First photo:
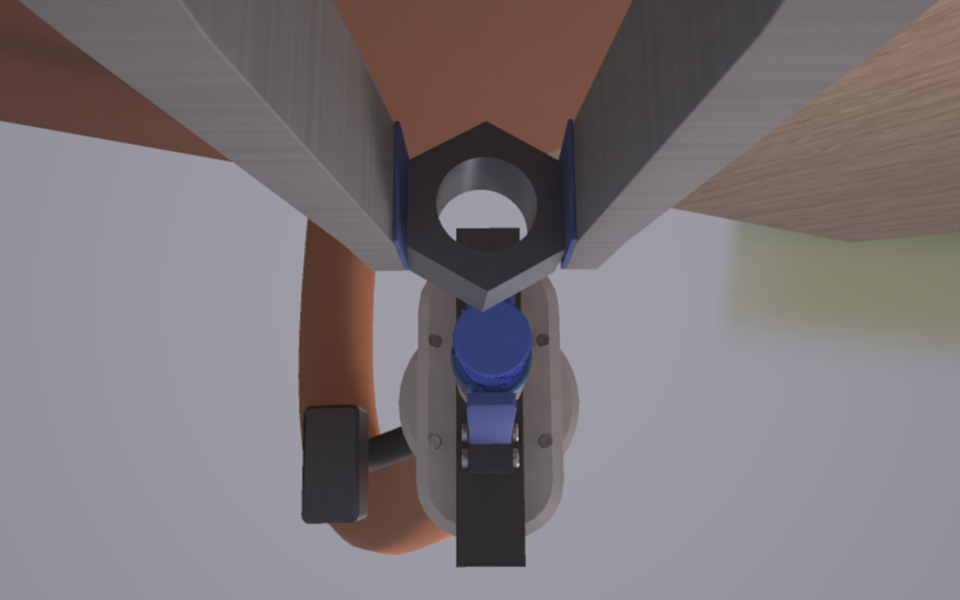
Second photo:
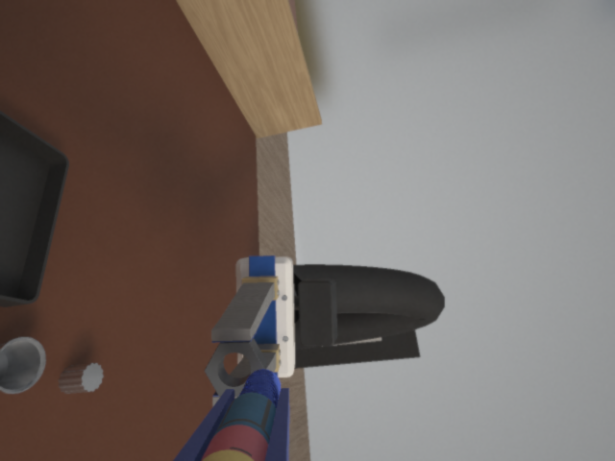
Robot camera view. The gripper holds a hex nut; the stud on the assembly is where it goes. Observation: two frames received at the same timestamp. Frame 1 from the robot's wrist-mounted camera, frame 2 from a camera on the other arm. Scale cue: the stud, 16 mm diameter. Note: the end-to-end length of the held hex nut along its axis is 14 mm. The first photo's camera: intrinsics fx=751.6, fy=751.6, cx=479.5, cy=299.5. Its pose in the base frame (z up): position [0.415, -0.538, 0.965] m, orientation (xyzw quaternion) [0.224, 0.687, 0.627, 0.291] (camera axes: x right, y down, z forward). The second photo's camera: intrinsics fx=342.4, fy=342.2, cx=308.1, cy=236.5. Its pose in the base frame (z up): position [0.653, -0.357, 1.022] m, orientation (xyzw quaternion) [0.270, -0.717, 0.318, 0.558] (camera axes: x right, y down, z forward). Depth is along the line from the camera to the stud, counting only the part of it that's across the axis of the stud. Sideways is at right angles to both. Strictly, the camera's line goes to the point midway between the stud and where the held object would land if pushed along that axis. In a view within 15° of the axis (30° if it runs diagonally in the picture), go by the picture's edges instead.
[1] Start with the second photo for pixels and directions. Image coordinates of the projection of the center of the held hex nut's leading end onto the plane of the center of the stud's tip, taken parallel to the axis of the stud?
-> (226, 382)
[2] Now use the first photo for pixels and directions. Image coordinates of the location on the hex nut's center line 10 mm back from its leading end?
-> (485, 211)
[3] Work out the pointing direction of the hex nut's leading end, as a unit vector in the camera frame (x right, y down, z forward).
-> [-0.06, 0.25, 0.97]
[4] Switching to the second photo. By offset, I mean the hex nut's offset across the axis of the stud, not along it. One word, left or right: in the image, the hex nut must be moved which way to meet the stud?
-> right
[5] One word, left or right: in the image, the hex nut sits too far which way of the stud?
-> left
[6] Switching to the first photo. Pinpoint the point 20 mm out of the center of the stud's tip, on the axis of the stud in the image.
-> (493, 317)
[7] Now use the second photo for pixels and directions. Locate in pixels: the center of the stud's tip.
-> (263, 385)
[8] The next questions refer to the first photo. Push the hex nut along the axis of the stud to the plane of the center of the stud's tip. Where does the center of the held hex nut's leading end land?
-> (482, 255)
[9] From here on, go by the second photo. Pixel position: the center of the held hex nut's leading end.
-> (234, 369)
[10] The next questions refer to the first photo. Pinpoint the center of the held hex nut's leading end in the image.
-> (481, 232)
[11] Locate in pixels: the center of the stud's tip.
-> (492, 337)
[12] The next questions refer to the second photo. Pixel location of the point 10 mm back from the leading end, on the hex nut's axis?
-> (237, 364)
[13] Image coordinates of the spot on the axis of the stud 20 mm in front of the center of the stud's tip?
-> (269, 369)
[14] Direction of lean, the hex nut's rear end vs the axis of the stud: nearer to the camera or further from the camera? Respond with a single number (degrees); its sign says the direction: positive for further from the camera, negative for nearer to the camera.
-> 5
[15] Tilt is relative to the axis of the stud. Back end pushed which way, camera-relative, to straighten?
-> Toward the camera.
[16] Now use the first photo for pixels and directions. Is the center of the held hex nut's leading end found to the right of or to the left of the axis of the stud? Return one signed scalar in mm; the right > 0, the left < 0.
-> -2.0
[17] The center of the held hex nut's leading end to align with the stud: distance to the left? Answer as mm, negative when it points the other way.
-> -2.0
